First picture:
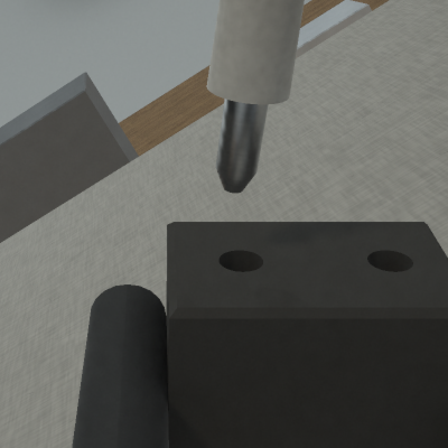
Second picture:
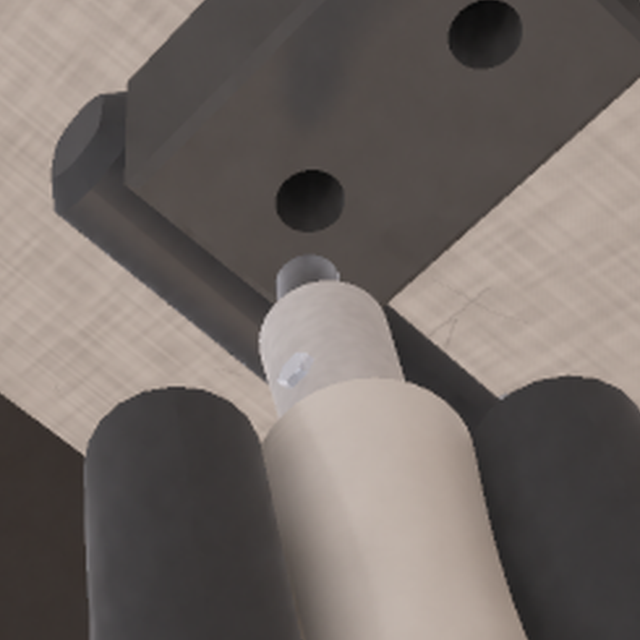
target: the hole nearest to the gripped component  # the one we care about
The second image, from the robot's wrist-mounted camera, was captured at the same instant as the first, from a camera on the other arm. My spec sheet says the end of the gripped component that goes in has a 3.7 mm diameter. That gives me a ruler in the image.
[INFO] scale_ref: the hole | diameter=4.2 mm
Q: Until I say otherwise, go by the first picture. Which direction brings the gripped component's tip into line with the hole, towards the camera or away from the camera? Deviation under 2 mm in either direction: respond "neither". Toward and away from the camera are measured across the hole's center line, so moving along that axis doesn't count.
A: neither
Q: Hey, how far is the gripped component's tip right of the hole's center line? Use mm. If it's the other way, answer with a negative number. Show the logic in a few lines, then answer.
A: Tip at [233, 189], hole at [241, 260]
Gap along the axis ≈ 7.2 mm
Pushed straight in, it lands at [229, 260]
Its miss has a component of 11.9 px left
Scale that way ≈ 10.71 px/mm
Offset = 11.9 / 10.71 = 1.1 mm
So: -1.1
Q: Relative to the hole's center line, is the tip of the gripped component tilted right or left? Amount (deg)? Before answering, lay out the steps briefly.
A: Tip at [233, 189]
10 mm back along its center line: [250, 76]
If it were straight, that would be at [239, 75]
The difference has a component of 10.7 px right
At about 12.25 px/mm, that's 10.7 / 12.25 = 0.9 mm
Its back end leans asin(0.9 / 10) = 5° that way, so its tip points left
So: left, 5°
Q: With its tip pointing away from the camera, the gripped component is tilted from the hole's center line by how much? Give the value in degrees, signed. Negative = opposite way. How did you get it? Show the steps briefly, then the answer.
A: Tip at [233, 189]
10 mm back along its center line: [250, 76]
If it were straight, that would be at [239, 75]
The difference has a component of 0.5 px away from the camera
At about 3.61 px/mm, that's 0.5 / 3.61 = 0.1 mm
Its back end leans asin(0.1 / 10) = 1° that way, so its tip points towards the camera
So: -1
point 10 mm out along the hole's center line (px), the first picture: [247, 159]
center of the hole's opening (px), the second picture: [310, 201]
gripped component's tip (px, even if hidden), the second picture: [303, 269]
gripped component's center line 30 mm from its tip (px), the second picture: [387, 557]
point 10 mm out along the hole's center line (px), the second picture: [322, 282]
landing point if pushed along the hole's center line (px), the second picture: [295, 212]
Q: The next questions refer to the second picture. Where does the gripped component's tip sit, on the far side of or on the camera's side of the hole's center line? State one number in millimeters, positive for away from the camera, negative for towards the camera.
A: +0.6
